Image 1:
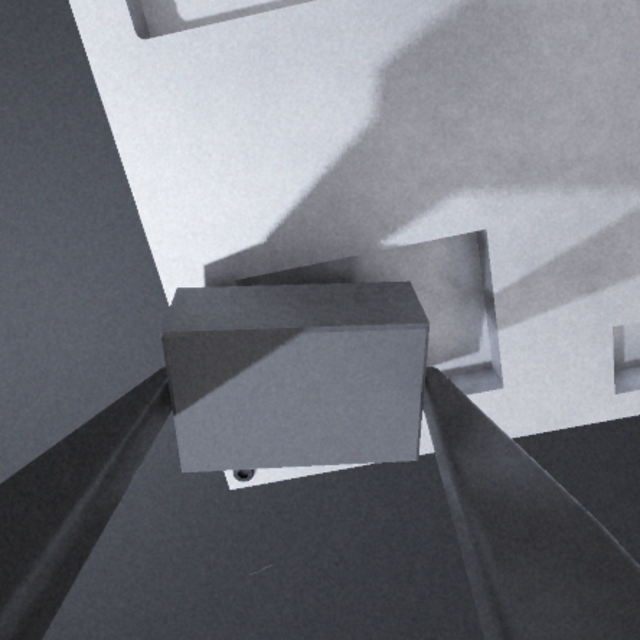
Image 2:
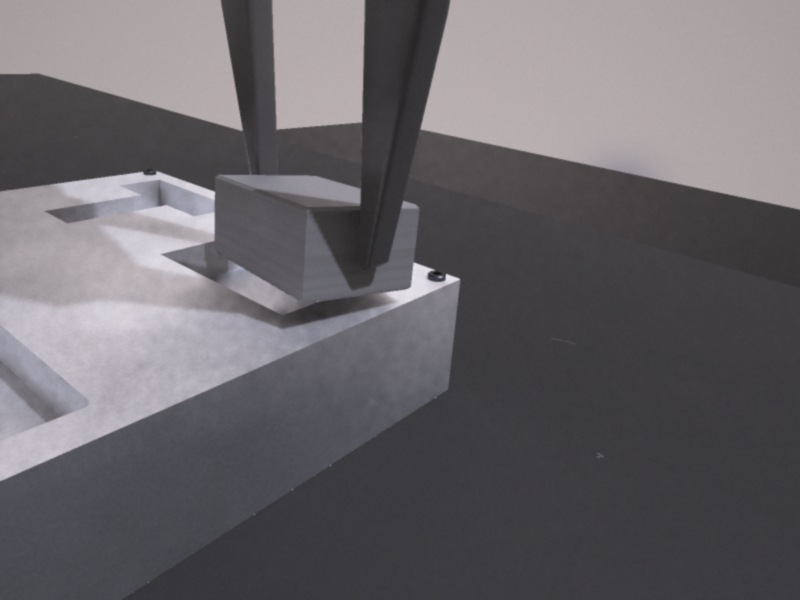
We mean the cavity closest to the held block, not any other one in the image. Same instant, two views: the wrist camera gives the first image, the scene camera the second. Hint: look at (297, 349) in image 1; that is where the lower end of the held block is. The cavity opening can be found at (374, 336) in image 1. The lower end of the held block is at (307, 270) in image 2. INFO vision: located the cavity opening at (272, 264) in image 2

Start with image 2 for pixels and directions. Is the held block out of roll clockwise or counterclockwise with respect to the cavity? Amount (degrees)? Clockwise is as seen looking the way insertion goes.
Clockwise, 11.4°
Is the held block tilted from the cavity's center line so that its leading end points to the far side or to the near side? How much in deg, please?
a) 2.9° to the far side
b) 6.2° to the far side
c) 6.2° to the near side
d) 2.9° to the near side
c
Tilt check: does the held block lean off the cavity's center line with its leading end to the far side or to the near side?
Near side
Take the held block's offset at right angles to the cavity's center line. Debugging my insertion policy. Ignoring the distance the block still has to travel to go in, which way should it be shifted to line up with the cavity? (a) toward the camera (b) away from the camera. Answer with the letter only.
b
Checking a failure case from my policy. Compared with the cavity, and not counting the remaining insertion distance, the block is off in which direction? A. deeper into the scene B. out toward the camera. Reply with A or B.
B
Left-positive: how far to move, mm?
10.9 mm
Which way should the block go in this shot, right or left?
It should go left.
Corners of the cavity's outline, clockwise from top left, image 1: (234, 280), (486, 228), (503, 388), (276, 431)
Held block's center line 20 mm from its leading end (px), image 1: (299, 392)
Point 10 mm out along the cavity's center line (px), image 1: (377, 351)
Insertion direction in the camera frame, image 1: [-0.02, -0.40, 0.91]
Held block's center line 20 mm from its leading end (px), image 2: (311, 204)
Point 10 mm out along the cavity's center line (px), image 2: (271, 235)
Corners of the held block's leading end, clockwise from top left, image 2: (218, 253), (311, 246), (406, 289), (303, 303)
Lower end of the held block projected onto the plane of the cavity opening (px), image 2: (307, 284)
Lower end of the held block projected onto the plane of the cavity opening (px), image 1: (298, 343)
